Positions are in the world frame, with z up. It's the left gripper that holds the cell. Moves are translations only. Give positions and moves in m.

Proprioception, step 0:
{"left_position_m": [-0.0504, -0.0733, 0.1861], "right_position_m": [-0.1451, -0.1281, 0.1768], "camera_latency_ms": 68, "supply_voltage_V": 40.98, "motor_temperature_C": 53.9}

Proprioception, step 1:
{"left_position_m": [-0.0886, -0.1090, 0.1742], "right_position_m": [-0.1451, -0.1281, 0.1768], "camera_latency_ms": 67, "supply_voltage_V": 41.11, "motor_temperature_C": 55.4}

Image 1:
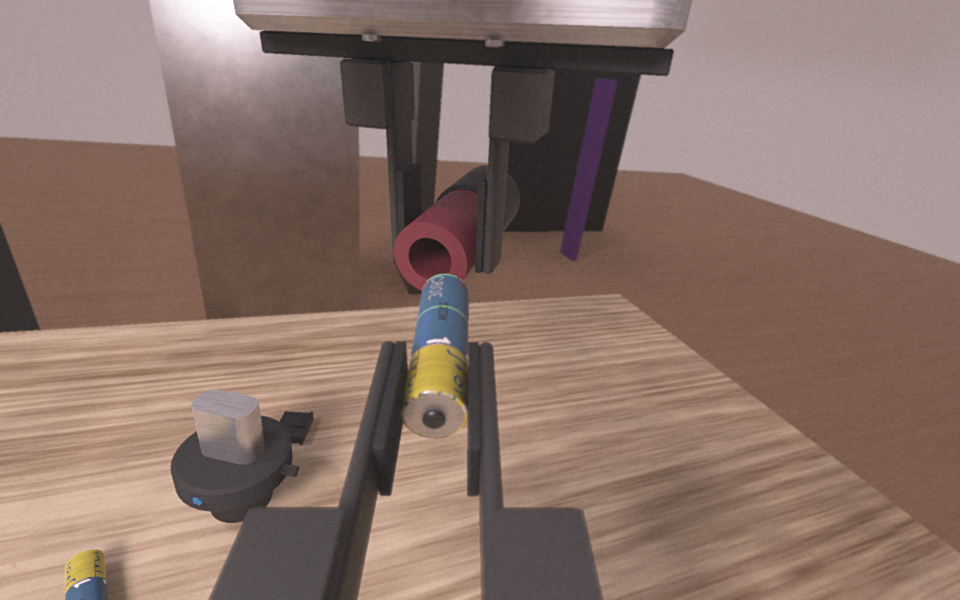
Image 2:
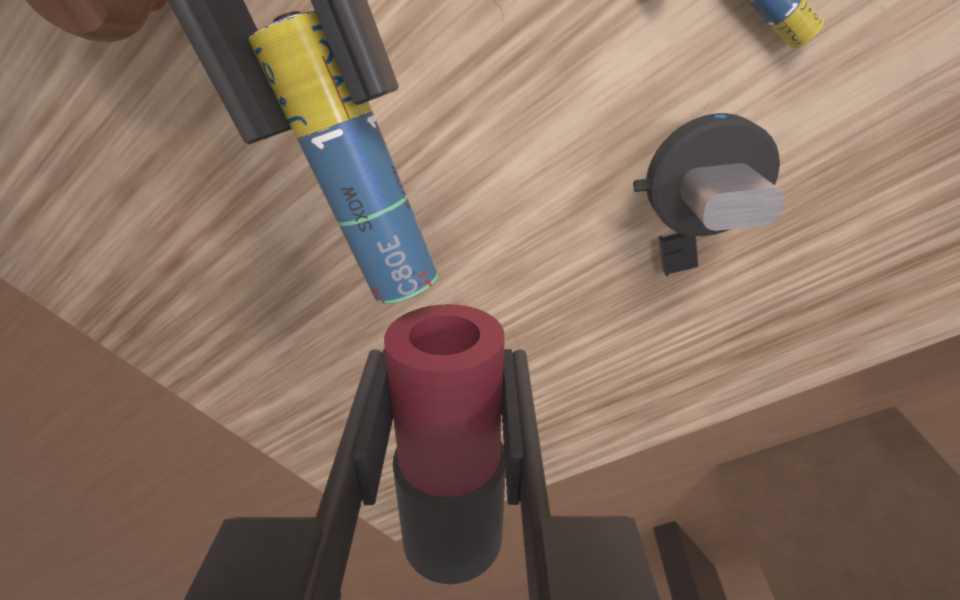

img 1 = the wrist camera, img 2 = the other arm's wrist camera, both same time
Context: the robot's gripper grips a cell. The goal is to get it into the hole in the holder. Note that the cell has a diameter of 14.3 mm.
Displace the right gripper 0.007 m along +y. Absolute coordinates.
[-0.1451, -0.1211, 0.1768]
